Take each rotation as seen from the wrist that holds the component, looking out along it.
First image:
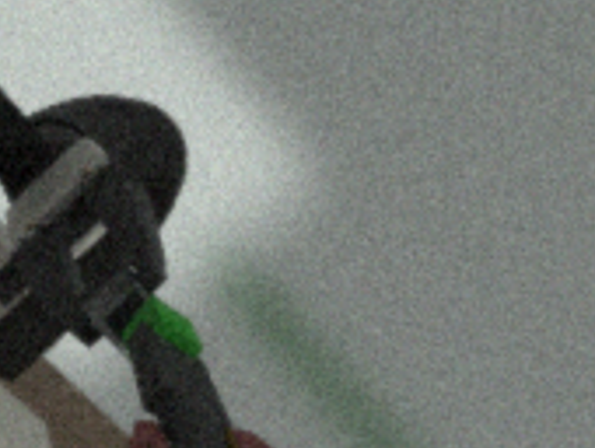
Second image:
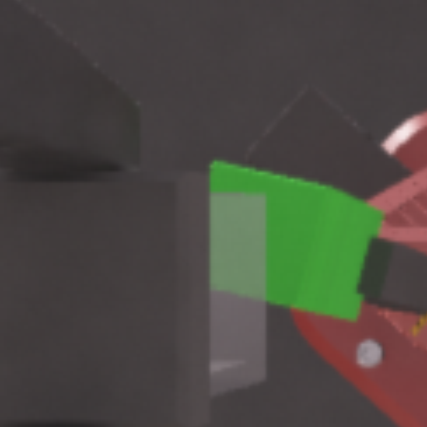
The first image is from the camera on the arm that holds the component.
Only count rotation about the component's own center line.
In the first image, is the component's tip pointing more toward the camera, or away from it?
away
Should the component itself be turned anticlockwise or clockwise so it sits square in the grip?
anticlockwise
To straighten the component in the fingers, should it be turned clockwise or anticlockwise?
anticlockwise
